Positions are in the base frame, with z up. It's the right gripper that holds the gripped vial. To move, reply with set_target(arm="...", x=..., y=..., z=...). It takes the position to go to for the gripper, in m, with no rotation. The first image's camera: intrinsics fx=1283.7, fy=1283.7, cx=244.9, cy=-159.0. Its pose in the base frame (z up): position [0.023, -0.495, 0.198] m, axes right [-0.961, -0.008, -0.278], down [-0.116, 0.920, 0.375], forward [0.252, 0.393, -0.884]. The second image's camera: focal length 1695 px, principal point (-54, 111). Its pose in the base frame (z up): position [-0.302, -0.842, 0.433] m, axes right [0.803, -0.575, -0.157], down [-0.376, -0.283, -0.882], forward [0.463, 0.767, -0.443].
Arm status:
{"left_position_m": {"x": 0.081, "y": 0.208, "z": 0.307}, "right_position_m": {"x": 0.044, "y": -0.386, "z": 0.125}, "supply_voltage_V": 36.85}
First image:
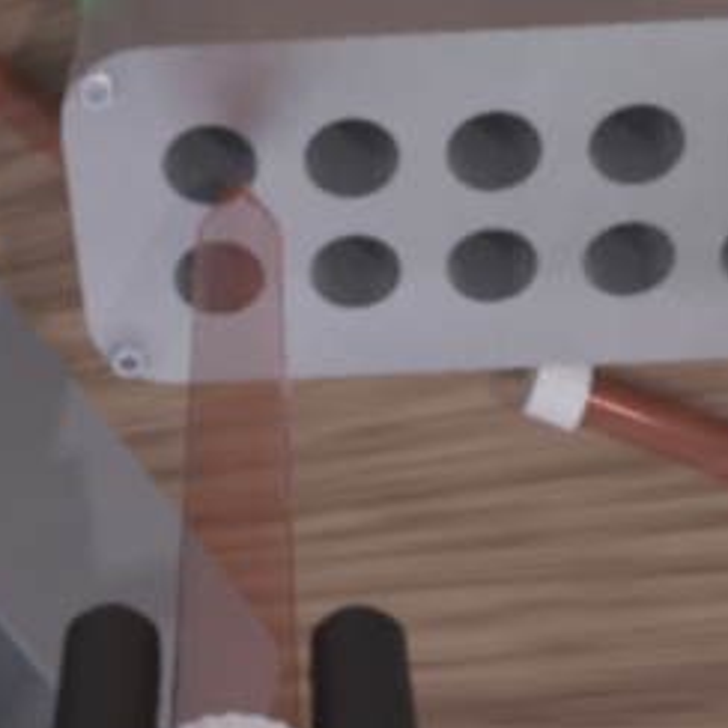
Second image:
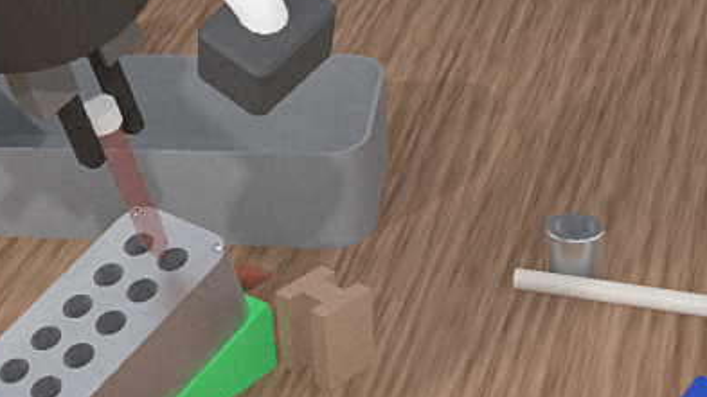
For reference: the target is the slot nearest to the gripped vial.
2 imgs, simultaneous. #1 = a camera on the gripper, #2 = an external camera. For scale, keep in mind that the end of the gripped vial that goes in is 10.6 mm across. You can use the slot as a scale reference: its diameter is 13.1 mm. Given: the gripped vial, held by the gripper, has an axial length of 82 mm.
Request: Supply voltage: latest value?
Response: 36.85 V
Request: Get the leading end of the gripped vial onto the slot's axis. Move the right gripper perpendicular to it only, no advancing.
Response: set_target(arm="right", x=0.048, y=-0.386, z=0.126)
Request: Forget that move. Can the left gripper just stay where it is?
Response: set_target(arm="left", x=0.081, y=0.208, z=0.307)
